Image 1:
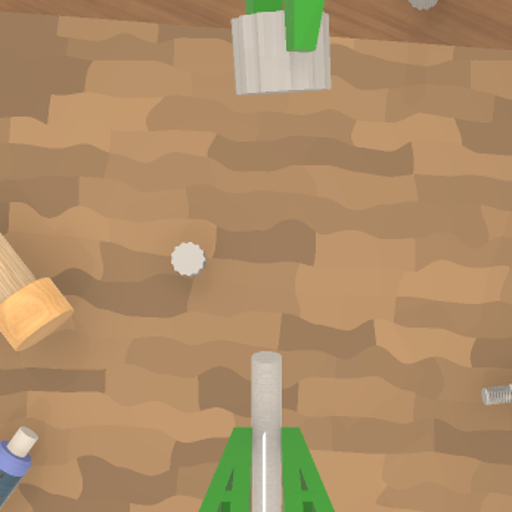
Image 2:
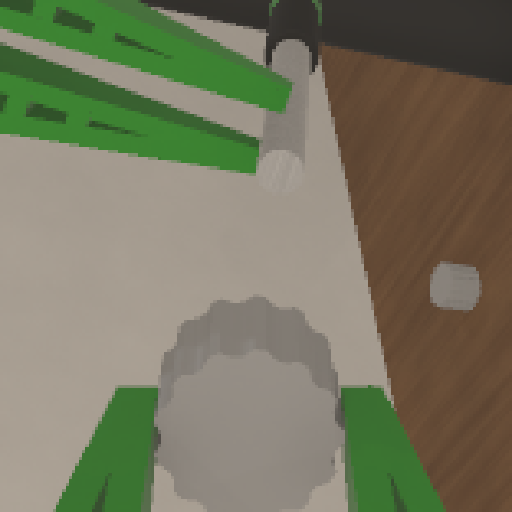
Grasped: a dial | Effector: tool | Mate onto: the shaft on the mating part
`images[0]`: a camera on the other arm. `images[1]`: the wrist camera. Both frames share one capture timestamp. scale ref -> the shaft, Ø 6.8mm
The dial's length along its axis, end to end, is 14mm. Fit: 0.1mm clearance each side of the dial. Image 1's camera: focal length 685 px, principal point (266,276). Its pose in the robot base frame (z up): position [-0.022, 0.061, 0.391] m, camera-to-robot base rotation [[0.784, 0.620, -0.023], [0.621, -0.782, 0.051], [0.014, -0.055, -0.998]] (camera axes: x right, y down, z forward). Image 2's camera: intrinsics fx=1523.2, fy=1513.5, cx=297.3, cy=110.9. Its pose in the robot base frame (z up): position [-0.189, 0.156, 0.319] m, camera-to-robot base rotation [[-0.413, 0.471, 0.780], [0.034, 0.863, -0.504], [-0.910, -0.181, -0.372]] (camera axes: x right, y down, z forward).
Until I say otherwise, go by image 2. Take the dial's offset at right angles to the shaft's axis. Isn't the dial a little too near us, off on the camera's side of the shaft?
No

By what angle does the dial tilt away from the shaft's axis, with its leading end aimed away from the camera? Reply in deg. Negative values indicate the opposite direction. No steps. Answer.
3

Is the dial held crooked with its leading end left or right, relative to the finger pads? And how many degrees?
0°
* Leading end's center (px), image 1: (283,92)
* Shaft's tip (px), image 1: (266,356)
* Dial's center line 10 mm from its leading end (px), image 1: (280,39)
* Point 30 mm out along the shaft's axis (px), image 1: (266,223)
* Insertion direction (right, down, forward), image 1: [0.00, 0.96, 0.27]
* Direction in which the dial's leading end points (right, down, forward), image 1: [0.06, 0.97, 0.23]
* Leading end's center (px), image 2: (249,377)
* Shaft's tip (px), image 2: (280,172)
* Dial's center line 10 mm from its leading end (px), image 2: (248,419)
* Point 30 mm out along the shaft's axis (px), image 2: (272,254)
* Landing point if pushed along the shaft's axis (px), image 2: (269,191)
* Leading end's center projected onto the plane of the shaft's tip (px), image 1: (281,357)
